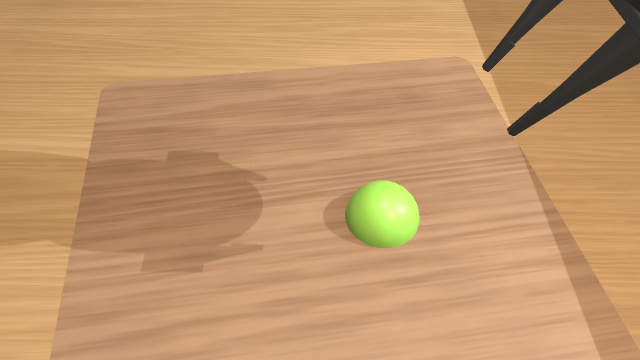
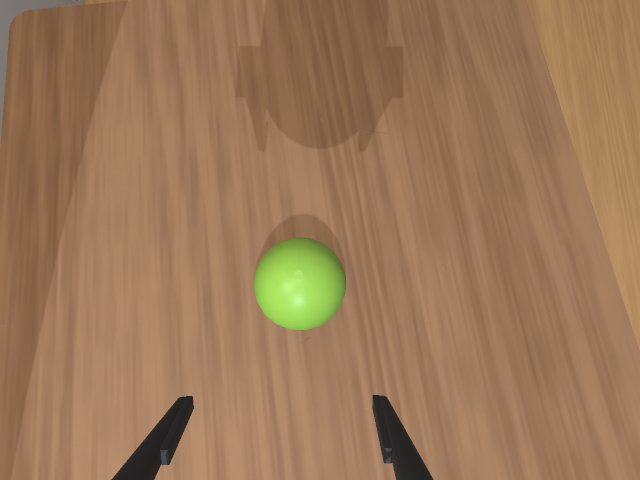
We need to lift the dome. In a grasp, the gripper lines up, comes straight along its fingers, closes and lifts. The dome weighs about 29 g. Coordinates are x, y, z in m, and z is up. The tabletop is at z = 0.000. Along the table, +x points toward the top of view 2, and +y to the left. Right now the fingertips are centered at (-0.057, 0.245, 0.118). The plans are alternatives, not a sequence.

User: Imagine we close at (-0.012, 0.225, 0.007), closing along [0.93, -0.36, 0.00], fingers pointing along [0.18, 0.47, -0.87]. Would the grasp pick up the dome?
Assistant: No.

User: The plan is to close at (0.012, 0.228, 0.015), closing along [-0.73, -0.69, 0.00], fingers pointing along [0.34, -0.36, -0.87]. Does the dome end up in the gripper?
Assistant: No.

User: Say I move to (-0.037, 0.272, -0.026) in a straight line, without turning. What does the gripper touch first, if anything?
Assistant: The table
